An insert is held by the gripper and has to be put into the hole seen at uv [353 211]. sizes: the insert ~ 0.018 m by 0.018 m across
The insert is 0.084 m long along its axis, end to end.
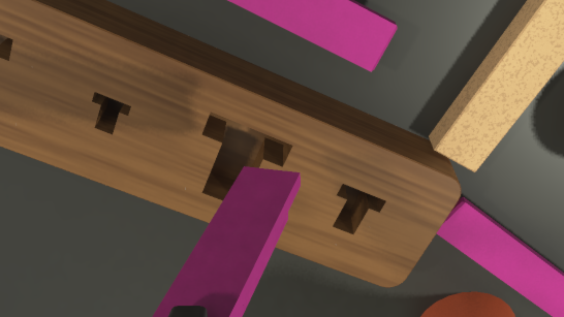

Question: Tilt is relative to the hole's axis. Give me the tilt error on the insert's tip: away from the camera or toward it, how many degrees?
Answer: Toward the camera, 5°
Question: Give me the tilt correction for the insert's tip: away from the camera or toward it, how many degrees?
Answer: Away from the camera, 5°
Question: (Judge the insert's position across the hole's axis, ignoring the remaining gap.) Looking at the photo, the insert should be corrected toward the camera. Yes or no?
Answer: No
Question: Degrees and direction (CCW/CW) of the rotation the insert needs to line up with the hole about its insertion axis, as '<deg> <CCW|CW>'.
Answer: 26 CW
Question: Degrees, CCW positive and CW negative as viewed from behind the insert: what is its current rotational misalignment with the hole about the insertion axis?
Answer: 26°
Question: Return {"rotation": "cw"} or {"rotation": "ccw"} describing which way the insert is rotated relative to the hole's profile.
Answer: {"rotation": "ccw"}
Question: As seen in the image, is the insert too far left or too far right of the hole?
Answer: Too far left
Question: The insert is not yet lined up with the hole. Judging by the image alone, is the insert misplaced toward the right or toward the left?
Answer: Toward the left
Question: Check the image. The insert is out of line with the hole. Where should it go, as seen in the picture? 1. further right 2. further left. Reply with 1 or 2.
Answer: 1
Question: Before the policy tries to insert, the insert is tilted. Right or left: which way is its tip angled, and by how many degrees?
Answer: Right, 16 degrees
